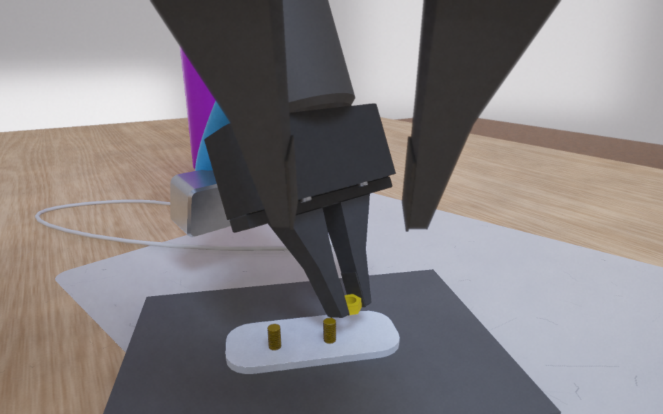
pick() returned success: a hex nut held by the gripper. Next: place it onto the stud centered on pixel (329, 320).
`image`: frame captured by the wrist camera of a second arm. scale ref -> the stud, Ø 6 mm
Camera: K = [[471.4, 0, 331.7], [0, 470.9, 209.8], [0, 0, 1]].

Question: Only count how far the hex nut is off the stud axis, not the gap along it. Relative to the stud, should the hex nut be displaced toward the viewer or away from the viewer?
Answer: Toward the viewer
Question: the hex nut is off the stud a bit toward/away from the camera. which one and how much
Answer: away, 8.9 mm
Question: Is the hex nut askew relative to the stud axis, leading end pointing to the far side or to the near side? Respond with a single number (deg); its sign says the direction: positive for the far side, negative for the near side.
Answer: 3
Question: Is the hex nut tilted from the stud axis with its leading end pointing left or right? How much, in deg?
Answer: right, 2 degrees
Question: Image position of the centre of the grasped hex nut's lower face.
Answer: [349, 309]
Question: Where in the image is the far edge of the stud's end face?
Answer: [329, 317]
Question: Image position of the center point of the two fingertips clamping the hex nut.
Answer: [350, 310]
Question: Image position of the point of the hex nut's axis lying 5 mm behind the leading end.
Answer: [349, 300]
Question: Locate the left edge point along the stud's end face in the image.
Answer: [323, 320]
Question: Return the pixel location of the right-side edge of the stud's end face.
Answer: [336, 320]
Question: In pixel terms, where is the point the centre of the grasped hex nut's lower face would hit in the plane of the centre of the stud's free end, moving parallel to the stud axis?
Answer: [349, 310]
